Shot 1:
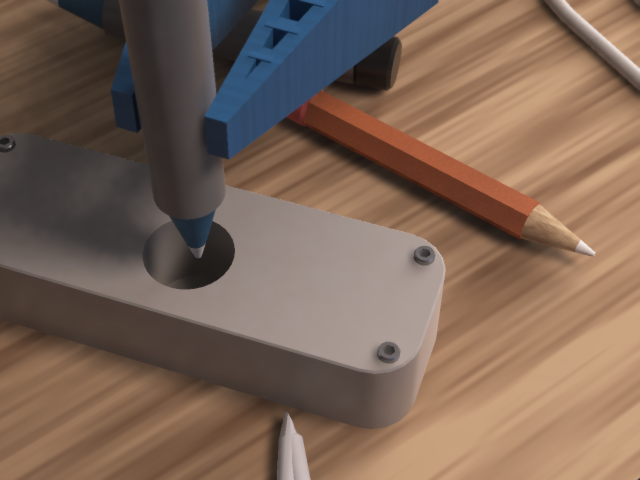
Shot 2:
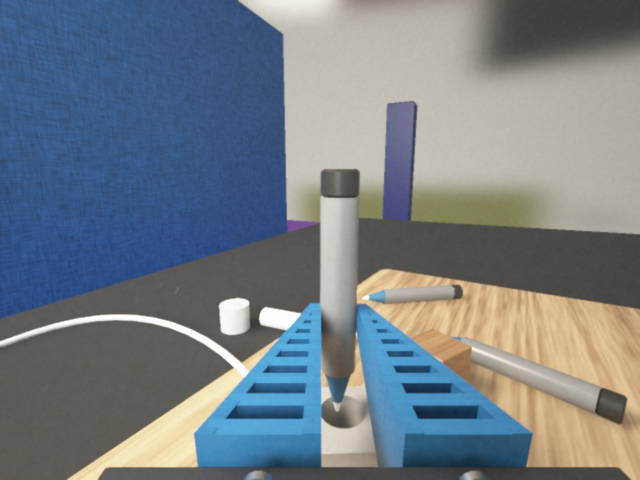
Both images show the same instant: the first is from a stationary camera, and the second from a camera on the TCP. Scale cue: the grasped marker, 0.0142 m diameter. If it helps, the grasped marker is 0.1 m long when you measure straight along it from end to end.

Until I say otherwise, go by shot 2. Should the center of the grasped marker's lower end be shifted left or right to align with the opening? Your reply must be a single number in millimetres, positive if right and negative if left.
+2.3
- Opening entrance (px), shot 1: (188,252)
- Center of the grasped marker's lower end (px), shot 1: (198,255)
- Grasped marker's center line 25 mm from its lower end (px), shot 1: (187,175)
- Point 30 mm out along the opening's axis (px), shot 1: (174,154)
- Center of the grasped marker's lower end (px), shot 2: (337,410)
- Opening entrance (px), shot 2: (342,410)
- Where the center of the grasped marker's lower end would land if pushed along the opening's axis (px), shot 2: (337,410)
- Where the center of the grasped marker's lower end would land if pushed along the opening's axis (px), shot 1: (198,256)

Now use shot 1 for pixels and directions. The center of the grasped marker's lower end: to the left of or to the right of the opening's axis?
Right
